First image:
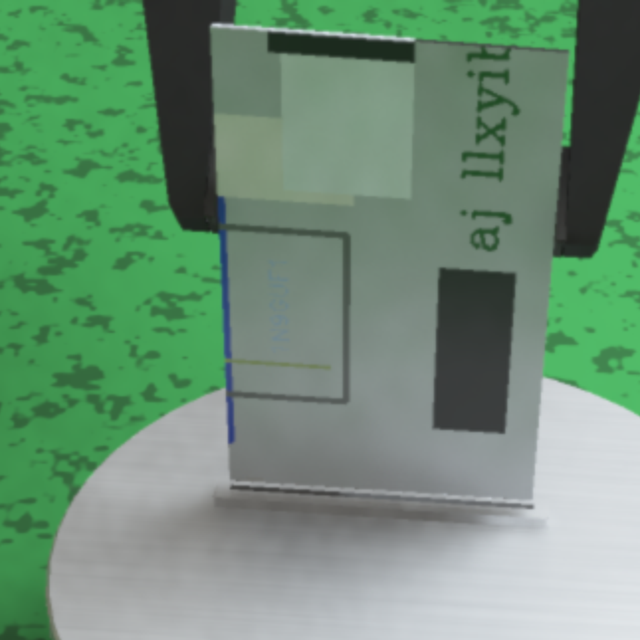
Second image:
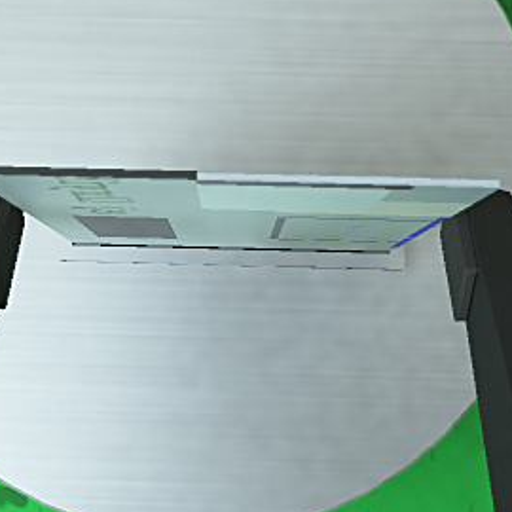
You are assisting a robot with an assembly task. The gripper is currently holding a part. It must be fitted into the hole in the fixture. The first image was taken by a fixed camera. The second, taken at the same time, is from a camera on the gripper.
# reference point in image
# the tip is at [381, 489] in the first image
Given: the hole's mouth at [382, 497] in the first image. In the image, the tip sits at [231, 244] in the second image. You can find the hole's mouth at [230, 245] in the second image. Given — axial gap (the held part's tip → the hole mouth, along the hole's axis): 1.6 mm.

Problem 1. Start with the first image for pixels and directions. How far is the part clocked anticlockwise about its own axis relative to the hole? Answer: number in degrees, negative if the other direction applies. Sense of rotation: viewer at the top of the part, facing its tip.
0
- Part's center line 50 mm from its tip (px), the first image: [386, 245]
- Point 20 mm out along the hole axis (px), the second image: [230, 235]
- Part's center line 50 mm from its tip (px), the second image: [232, 213]
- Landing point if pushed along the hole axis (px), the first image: [381, 496]
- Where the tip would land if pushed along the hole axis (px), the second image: [231, 245]
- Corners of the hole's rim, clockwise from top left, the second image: [78, 237], [383, 245], [383, 253], [77, 245]
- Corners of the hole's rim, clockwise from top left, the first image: [236, 485], [529, 504], [528, 508], [235, 489]
